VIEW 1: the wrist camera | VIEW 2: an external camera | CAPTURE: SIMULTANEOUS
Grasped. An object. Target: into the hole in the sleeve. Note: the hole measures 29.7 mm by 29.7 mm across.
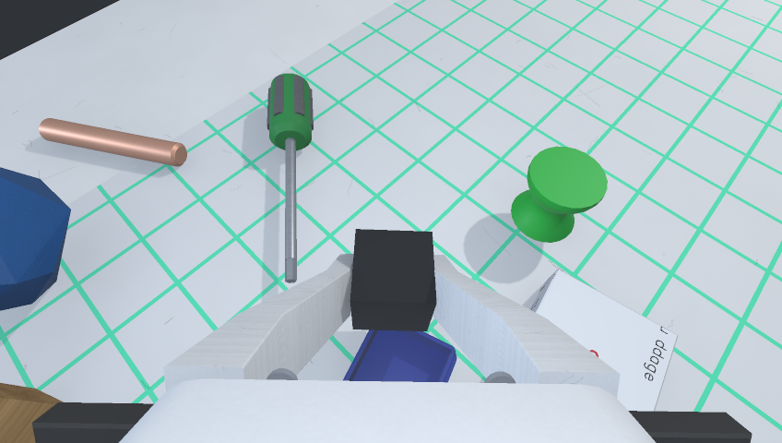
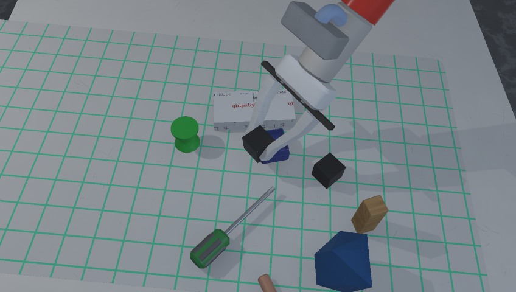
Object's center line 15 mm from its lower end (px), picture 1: (392, 277)

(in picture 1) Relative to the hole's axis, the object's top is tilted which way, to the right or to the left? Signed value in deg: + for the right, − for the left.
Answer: 3

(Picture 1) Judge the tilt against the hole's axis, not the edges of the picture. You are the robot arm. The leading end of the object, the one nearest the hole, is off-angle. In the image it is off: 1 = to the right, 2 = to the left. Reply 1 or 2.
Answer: 2
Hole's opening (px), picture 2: (273, 140)
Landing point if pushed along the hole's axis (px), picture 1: (390, 302)
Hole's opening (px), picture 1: (399, 368)

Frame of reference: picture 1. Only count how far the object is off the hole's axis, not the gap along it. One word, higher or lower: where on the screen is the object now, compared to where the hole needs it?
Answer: higher

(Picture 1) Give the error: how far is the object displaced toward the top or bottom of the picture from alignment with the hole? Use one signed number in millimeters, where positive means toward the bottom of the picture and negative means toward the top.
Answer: -25 mm

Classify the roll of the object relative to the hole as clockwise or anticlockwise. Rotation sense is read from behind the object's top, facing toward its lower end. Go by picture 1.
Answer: Anticlockwise

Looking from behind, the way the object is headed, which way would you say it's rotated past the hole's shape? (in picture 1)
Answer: Counterclockwise.

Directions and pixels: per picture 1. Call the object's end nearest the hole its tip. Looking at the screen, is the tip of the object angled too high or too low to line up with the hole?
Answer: Too low

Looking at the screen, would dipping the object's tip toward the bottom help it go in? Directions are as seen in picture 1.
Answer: No
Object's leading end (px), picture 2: (259, 149)
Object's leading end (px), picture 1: (390, 296)
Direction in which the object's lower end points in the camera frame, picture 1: [-0.05, 0.58, 0.81]

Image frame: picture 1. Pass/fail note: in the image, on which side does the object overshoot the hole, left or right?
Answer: Left
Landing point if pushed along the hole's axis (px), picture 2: (259, 152)
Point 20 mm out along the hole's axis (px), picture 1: (400, 358)
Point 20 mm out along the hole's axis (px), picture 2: (274, 131)
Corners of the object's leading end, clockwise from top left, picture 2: (243, 148), (261, 135), (275, 150), (257, 163)
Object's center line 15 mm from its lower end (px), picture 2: (258, 142)
